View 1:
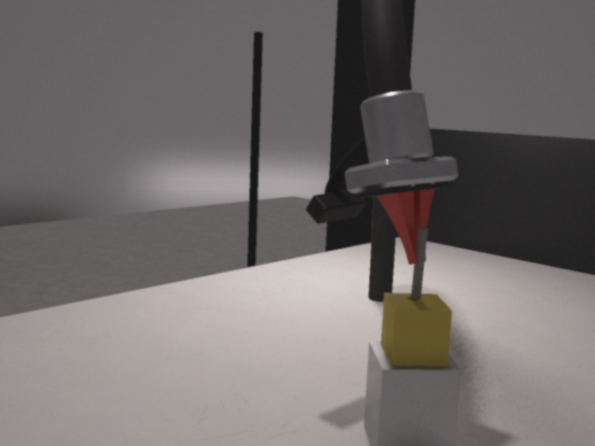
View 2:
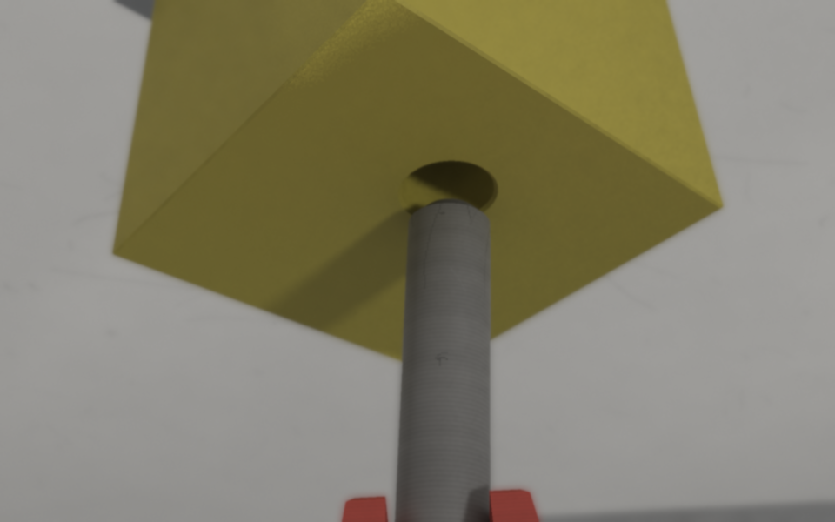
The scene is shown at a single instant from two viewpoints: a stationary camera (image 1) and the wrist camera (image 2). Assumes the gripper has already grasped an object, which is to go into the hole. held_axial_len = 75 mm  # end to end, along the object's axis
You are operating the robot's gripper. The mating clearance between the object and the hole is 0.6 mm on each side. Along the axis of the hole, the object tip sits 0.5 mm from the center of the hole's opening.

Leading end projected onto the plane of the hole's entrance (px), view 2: (449, 209)
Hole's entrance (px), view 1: (412, 298)
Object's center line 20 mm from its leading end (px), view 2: (446, 364)
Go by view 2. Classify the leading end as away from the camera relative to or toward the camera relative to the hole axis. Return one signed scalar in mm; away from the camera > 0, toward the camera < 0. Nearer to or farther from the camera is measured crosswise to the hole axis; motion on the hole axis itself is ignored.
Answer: 3
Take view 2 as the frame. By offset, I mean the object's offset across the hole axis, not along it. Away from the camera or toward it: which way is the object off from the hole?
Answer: away
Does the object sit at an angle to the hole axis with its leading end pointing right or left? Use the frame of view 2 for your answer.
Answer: Right
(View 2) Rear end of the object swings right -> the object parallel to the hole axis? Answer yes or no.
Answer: Yes
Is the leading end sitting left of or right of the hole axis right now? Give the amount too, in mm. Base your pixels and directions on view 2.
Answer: 0 mm
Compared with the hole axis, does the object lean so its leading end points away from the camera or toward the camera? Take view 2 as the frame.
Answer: Toward
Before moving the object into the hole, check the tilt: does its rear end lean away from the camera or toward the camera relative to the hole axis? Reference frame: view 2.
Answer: Away
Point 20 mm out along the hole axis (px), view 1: (414, 279)
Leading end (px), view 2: (449, 213)
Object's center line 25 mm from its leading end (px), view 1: (418, 275)
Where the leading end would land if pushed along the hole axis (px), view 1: (415, 299)
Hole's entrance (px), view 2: (448, 193)
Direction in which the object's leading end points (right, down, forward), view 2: [0.04, -0.87, 0.50]
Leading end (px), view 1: (415, 298)
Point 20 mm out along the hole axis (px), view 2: (458, 338)
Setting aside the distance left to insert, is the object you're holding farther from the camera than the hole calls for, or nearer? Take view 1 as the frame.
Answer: Nearer
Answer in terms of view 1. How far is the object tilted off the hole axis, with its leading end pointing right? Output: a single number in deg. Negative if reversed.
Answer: -1
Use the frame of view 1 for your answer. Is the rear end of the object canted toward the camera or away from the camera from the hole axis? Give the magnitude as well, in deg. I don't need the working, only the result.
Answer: 6° toward
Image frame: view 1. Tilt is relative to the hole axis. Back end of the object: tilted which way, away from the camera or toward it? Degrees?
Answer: Toward the camera, 6°
